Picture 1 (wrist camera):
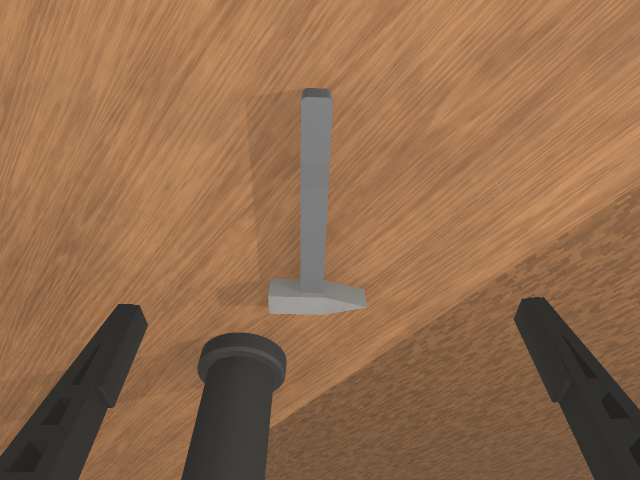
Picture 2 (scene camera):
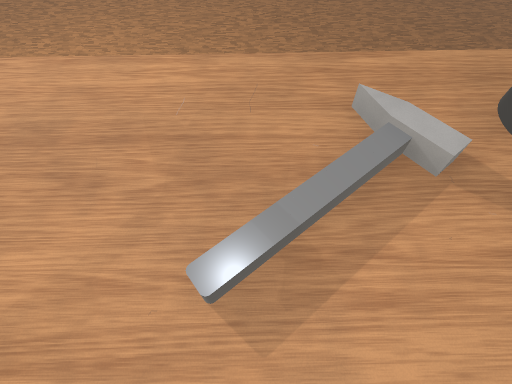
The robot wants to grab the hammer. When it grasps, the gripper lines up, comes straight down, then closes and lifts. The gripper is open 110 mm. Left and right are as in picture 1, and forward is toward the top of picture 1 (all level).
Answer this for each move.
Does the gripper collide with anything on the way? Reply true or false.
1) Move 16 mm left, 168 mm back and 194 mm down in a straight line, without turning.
true
